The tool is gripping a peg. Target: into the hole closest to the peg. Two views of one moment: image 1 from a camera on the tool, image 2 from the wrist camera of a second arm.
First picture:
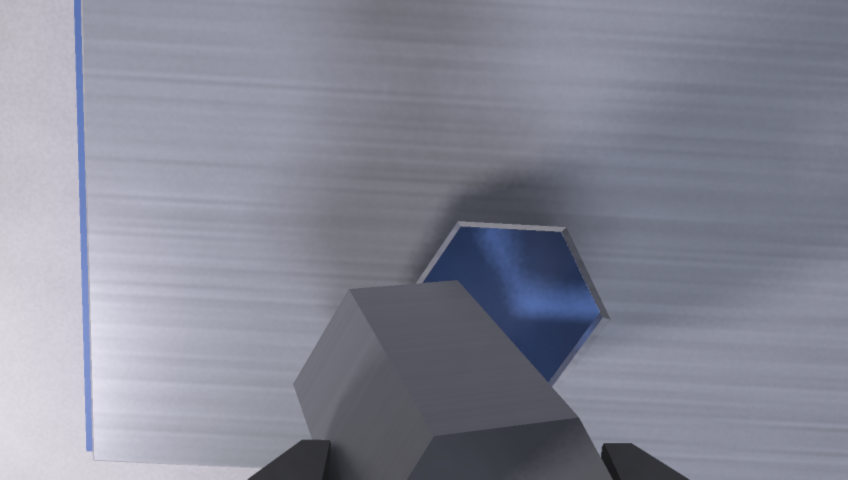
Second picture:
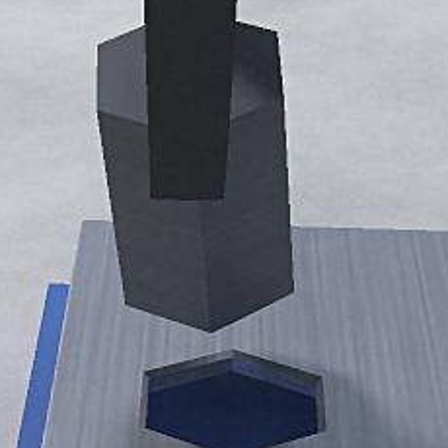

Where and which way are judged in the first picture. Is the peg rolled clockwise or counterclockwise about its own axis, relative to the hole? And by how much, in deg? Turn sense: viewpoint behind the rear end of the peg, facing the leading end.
counterclockwise, 2 degrees
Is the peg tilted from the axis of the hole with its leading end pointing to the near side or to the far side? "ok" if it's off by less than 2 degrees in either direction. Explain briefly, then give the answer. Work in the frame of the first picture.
Leading end at (401, 372)
20 mm back along its center line: (442, 440)
If it were straight, that would be at (399, 428)
The difference has a component of 20.2 px to the far side
At about 7.12 px/mm, that's 20.2 / 7.12 = 2.8 mm
Its rear end leans asin(2.8 / 20) = 8° that way, so its leading end points to the near side
Final answer: near side
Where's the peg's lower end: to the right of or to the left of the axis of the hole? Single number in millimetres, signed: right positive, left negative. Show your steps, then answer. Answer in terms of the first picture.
Leading end at (401, 372), hole at (505, 314)
Gap along the axis ≈ 16.6 mm
Pushed straight in, it lands at (402, 336)
Its miss has a component of 104.0 px left
Scale that way ≈ 5.97 px/mm
Offset = 104.0 / 5.97 = 17.4 mm
Final answer: -17.4
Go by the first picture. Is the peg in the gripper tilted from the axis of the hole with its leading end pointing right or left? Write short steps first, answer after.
Leading end at (401, 372)
20 mm back along its center line: (442, 440)
If it were straight, that would be at (399, 428)
The difference has a component of 39.8 px right
At about 7.67 px/mm, that's 39.8 / 7.67 = 5.2 mm
Its rear end leans asin(5.2 / 20) = 15° that way, so its leading end points left
Final answer: left
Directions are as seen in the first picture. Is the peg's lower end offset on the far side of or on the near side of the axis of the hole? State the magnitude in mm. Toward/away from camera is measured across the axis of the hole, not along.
far side, 1.5 mm
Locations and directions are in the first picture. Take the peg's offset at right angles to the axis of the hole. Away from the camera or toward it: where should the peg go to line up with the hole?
Toward it
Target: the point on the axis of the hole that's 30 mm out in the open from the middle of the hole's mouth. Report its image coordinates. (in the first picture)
(526, 381)
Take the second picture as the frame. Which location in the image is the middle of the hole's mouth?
(232, 400)
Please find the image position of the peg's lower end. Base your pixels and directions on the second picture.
(208, 265)
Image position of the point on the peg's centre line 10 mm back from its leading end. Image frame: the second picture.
(203, 221)
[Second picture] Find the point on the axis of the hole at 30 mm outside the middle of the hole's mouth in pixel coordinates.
(238, 238)
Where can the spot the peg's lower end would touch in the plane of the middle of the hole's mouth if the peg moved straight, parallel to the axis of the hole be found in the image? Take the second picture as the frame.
(205, 350)
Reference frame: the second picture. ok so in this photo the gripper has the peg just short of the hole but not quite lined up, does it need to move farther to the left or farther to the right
farther to the right
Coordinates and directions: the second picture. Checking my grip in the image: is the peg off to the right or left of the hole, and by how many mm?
Left, 4.8 mm
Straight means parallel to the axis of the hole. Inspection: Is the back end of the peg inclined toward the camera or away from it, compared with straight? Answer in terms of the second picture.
The back end is inclined 16° toward the camera.
